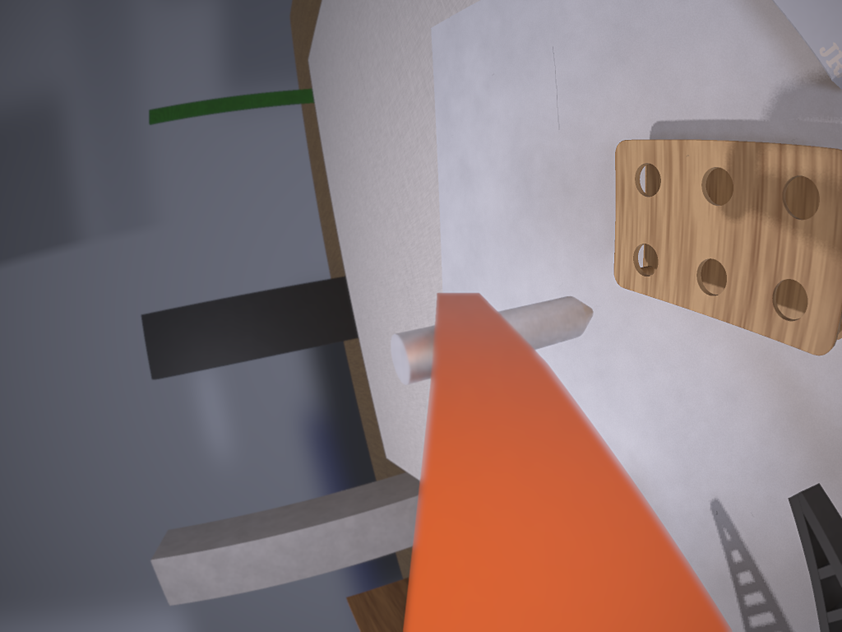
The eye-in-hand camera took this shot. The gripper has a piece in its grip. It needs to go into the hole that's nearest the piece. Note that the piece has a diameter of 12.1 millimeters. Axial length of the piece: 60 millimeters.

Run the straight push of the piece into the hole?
Yes. It's lined up and straight, so push it straight in.
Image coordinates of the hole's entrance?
(711, 277)
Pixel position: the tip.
(589, 312)
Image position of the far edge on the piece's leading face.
(586, 313)
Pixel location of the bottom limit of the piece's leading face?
(591, 317)
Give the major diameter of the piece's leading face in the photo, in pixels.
10 px
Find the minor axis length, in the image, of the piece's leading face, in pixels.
7 px
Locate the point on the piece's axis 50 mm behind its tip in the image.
(438, 350)
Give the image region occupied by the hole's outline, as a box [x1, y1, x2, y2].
[696, 258, 727, 295]
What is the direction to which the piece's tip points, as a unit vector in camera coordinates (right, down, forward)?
[0.91, -0.19, 0.36]
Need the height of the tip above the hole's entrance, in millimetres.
72 mm
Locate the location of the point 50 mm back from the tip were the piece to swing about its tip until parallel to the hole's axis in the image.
(437, 349)
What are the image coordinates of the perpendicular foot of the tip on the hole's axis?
(590, 309)
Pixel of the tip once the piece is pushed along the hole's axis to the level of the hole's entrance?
(711, 279)
